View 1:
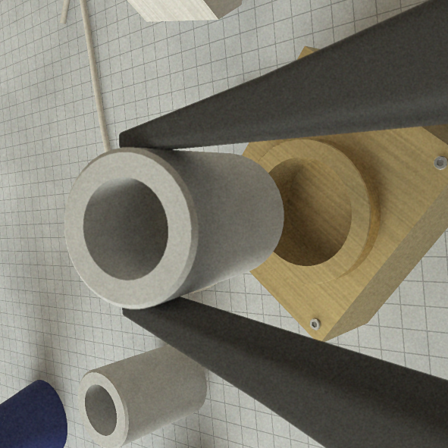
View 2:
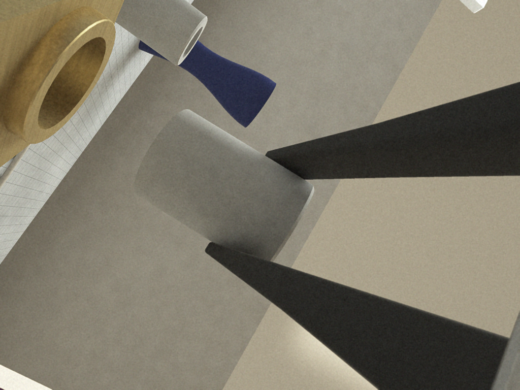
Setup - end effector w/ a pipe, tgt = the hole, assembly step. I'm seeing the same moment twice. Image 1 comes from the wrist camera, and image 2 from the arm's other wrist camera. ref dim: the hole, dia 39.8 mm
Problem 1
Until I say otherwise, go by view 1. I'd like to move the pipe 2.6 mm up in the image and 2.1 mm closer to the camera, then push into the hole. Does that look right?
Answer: Not yet. That move goes the wrong way. Tilt the pipe's back end 14.1 deg farther from the camera, pivoting on its leading end. Move the pipe 2.6 mm down in the image and 2.1 mm closer to the camera. Then guide it straight in.
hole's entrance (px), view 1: [300, 211]
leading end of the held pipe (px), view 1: [225, 214]
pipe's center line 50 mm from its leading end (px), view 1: [139, 226]
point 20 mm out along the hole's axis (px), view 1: [268, 216]
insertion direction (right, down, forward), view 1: [0.71, -0.06, 0.70]
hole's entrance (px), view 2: [73, 84]
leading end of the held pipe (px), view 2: [164, 153]
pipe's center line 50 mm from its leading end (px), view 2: [273, 220]
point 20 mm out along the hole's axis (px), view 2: [122, 116]
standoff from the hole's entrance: 40.2 mm
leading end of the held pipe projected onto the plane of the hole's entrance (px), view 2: [70, 91]
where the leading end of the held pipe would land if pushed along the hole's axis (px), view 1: [294, 205]
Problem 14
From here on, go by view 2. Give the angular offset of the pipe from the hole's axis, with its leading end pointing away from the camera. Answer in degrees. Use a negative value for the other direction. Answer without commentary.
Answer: 13.9
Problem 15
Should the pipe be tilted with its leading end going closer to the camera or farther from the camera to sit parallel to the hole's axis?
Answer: closer
